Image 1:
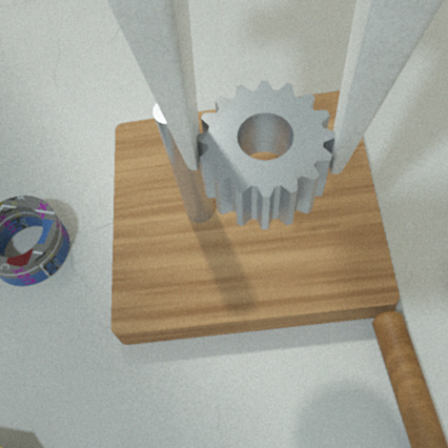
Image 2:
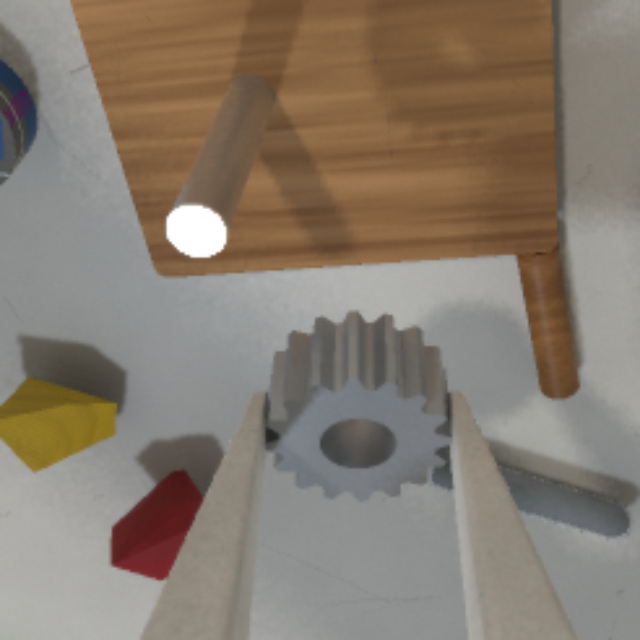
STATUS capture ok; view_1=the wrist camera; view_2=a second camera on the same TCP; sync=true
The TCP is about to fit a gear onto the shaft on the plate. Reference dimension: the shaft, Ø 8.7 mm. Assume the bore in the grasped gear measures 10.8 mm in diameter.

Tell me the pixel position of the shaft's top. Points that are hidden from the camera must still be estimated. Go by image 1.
(170, 109)
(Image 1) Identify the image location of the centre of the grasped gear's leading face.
(263, 173)
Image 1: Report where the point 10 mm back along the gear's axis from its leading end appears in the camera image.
(264, 146)
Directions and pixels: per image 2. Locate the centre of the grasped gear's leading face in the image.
(358, 375)
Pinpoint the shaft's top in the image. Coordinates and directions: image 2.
(196, 231)
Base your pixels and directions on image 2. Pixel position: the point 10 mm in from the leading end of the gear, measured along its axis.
(358, 425)
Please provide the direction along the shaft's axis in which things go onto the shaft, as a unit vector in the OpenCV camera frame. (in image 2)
[0.09, -0.58, 0.81]
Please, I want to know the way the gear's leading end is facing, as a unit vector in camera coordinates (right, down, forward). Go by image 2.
[0.00, -0.65, 0.76]
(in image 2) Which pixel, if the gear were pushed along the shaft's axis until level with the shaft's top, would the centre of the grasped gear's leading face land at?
(360, 360)
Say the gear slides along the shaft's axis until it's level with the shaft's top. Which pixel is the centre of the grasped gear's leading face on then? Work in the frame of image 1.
(264, 183)
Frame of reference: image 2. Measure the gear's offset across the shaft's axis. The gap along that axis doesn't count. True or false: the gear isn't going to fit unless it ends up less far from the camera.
True
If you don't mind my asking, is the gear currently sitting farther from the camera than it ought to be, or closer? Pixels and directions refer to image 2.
farther
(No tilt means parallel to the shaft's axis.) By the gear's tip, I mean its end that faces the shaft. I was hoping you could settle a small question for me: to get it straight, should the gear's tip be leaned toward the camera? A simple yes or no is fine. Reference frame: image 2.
No
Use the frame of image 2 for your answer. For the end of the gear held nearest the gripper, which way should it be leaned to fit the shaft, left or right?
left
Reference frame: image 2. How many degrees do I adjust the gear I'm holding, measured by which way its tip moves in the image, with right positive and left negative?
5.9°
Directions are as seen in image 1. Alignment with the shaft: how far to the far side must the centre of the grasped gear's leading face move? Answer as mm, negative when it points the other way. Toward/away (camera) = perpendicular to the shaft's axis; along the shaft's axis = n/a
27.0
